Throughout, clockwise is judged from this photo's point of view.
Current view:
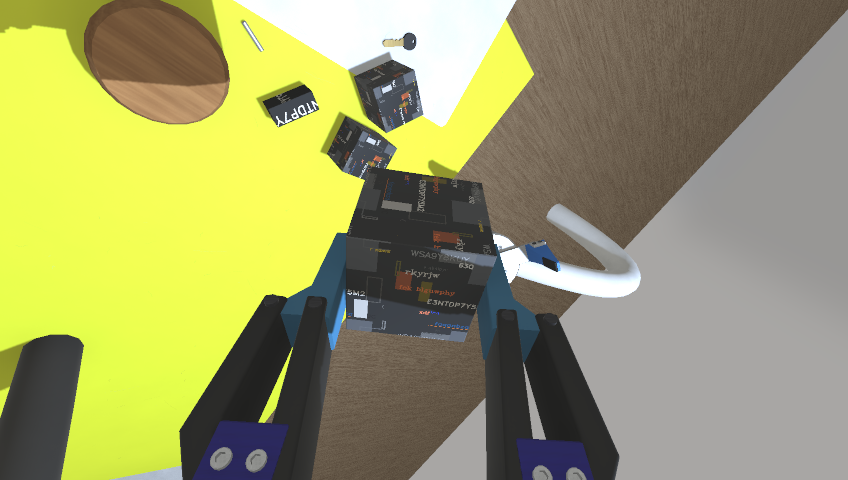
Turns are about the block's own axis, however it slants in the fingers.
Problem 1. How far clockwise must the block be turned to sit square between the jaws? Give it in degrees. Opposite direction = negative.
-5

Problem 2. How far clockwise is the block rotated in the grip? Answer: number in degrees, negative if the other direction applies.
5
